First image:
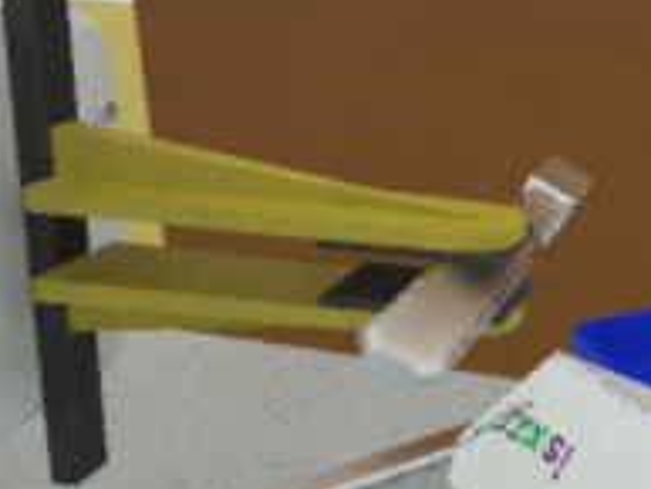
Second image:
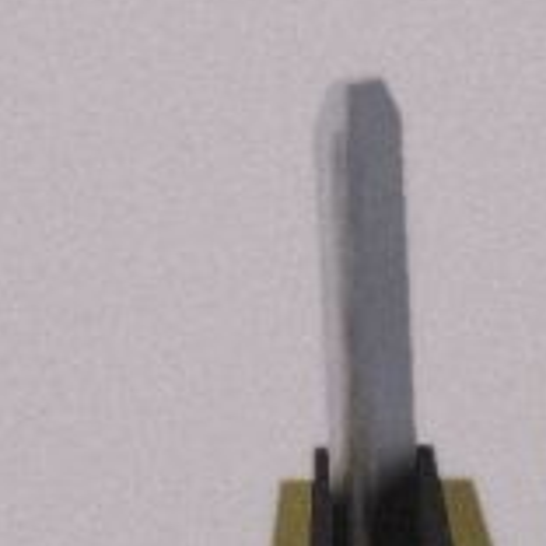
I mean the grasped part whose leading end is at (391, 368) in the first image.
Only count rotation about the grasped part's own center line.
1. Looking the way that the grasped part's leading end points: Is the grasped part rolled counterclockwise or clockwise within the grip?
counterclockwise
